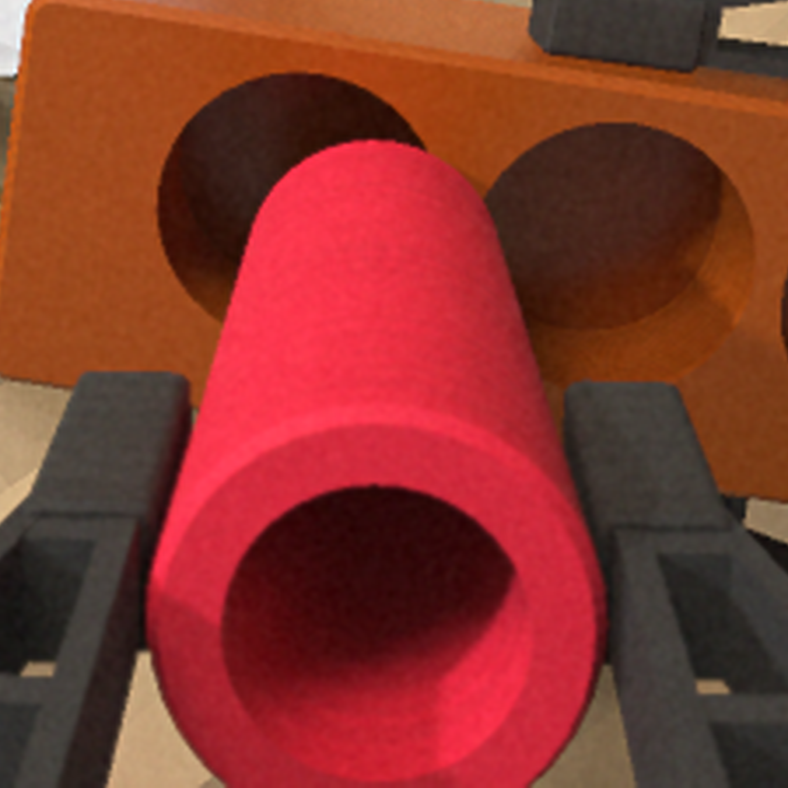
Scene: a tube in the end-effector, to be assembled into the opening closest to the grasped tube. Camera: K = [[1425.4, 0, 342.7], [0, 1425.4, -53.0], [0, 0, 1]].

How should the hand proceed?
Tilt the tube's rear end 3.5 deg away from the camera, pivoting on its tip. Move the tube 0.0094 m left and 0.0054 m toward the camera. Then push it straight in.
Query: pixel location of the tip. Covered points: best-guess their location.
(373, 265)
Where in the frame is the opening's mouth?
(298, 211)
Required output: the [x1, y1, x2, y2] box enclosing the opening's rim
[156, 72, 441, 346]
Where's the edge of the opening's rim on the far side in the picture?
(286, 346)
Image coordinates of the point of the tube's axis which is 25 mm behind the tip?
(374, 343)
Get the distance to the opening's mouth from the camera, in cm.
17.2 cm
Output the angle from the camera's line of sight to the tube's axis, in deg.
17.7 deg
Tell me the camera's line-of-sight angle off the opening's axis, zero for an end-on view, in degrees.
19.3 deg
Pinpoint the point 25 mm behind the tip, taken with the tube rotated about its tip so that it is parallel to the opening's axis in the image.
(371, 357)
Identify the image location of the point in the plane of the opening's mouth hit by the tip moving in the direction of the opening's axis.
(374, 262)
